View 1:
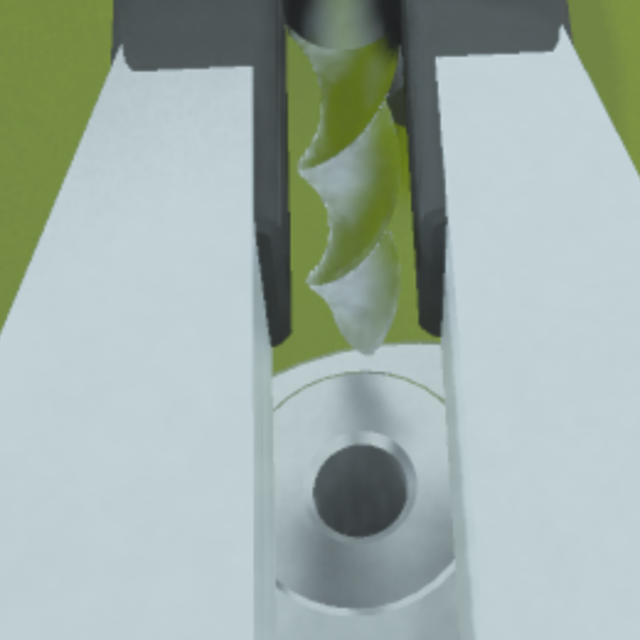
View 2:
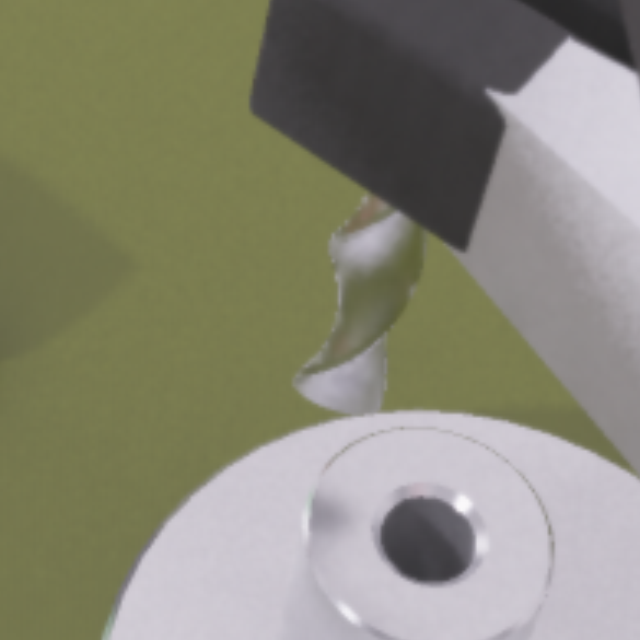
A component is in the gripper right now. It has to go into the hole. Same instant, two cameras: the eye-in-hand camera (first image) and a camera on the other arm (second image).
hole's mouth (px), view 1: x=359, y=486
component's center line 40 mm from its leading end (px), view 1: x=343, y=29
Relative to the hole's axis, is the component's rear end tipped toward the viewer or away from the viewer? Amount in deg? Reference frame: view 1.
toward, 1°
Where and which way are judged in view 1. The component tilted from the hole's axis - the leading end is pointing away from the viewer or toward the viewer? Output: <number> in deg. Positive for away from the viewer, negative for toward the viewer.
1
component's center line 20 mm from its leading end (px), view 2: x=381, y=232
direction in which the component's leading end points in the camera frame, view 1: [-0.04, 0.58, 0.81]
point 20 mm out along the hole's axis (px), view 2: x=471, y=389
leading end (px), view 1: x=355, y=315
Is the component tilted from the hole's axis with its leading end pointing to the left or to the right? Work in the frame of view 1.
left
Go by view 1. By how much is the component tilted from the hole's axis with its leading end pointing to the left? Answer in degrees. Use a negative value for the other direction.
2
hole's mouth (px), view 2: x=429, y=534
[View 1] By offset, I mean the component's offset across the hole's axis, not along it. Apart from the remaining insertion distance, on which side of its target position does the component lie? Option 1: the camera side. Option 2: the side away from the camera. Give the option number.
2
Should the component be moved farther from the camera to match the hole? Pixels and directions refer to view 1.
No
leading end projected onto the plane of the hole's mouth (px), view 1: x=360, y=360
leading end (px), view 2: x=336, y=393
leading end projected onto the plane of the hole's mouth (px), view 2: x=323, y=452
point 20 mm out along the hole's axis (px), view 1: x=344, y=382
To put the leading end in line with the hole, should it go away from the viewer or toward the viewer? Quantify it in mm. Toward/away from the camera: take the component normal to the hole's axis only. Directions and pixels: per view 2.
toward, 4.2 mm
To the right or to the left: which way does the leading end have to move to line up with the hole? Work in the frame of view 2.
right
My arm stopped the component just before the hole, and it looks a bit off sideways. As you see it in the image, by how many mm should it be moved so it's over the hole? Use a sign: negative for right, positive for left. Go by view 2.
-9.2 mm
